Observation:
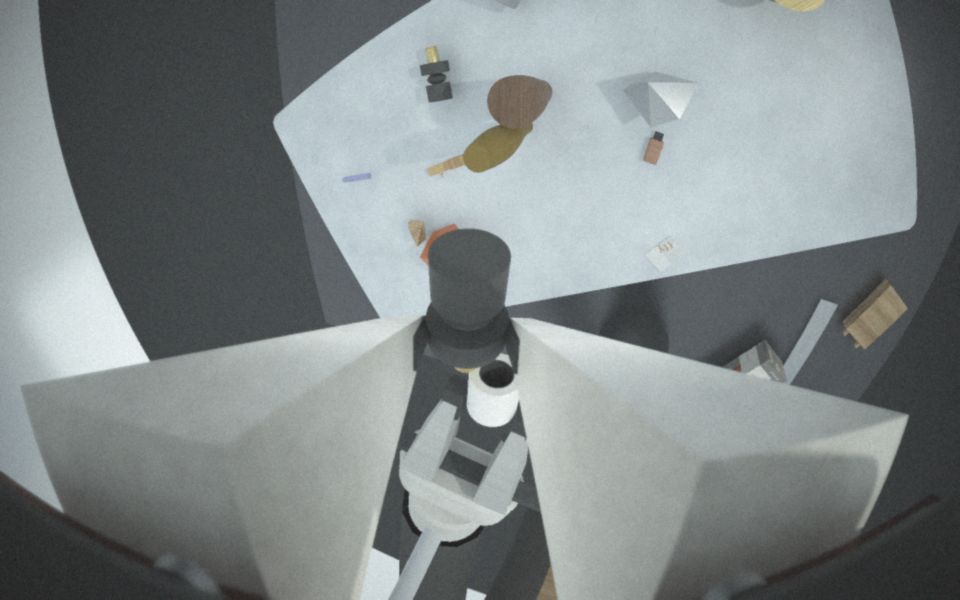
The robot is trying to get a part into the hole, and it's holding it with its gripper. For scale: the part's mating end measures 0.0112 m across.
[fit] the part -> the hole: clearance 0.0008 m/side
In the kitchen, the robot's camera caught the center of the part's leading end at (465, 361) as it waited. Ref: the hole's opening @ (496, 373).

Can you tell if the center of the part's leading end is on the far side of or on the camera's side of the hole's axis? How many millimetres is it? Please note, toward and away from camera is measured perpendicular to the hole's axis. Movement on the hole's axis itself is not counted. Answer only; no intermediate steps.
2.8 mm to the far side

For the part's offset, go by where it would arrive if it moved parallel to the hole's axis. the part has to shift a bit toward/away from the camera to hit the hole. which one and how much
toward, 2.8 mm

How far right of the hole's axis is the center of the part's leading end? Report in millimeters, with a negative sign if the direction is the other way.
-12.0

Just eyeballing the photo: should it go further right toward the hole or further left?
It should go further right.

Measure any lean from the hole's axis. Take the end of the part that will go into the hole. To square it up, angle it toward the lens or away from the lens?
Toward the lens

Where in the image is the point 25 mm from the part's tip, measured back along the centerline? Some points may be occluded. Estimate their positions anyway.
(467, 318)

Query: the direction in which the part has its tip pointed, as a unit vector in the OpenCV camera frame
[-0.05, 0.68, 0.74]

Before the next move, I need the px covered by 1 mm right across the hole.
2.7

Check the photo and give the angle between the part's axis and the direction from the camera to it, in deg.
34

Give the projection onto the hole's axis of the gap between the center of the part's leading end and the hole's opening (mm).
1.5

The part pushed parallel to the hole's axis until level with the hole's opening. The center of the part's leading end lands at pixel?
(465, 364)

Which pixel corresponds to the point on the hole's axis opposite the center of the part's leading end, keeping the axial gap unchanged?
(497, 371)

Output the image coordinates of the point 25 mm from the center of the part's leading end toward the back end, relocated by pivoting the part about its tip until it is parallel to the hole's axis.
(468, 315)

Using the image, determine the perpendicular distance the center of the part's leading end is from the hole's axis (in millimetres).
12.3
